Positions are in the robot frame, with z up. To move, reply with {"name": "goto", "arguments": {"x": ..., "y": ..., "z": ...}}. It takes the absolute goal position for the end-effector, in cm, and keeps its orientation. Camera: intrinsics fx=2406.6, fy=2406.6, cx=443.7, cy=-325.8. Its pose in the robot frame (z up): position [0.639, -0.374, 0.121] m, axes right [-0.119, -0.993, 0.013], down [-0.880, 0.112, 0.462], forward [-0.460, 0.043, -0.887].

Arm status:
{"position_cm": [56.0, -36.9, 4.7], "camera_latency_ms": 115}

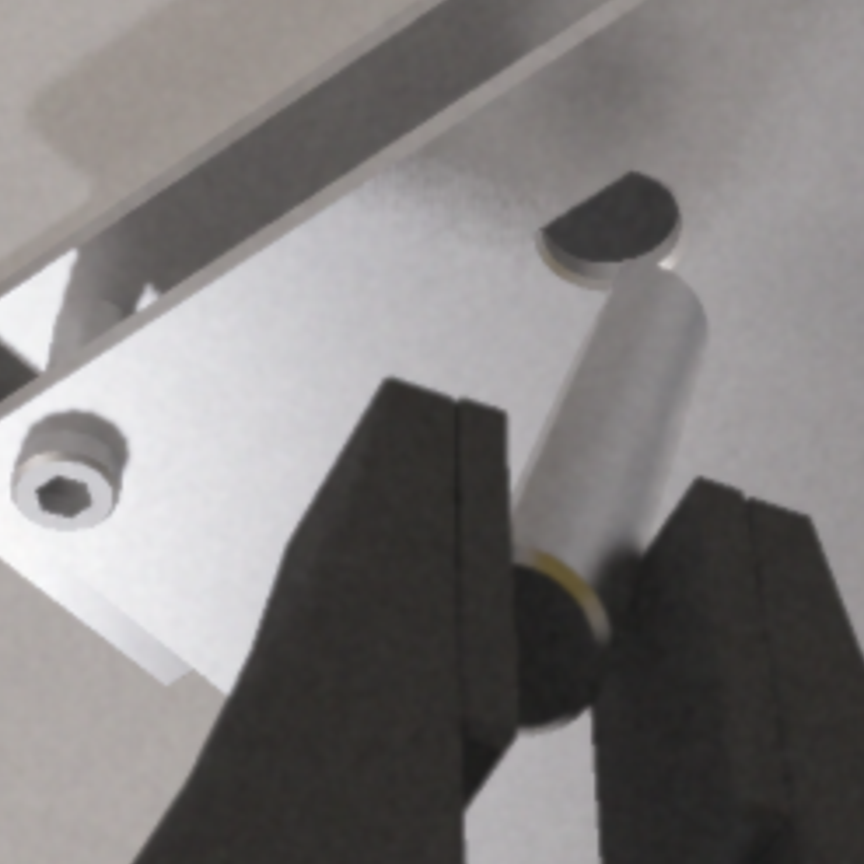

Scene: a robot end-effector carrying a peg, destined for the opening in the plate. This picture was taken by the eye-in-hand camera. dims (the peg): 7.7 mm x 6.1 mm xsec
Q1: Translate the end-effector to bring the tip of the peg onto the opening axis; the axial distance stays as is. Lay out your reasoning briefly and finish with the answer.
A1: Now at [56.0, -36.9, 4.7]
Move by [-0.1, 0.1, 0.0]
x: 56.0 - 0.1 = 55.9
y: -36.9 + 0.1 = -36.8
z: 4.7 + 0.0 = 4.7
So: {"name": "goto", "arguments": {"x": 55.9, "y": -36.8, "z": 4.7}}
